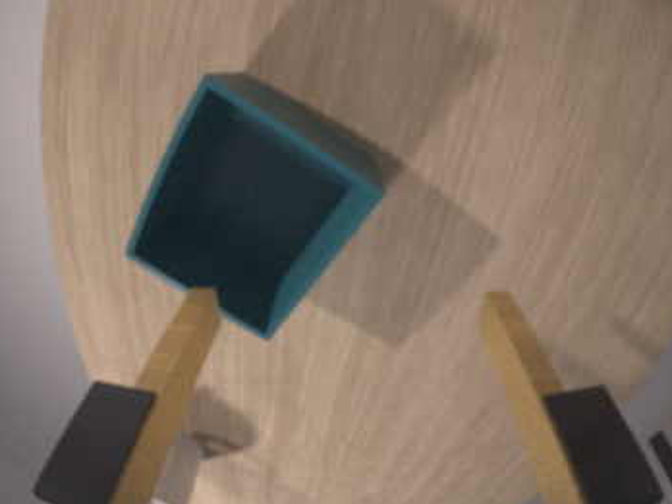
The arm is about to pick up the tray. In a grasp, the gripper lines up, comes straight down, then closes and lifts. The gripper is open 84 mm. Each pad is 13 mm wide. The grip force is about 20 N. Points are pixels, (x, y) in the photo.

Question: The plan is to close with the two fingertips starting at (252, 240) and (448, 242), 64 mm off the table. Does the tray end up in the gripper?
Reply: No
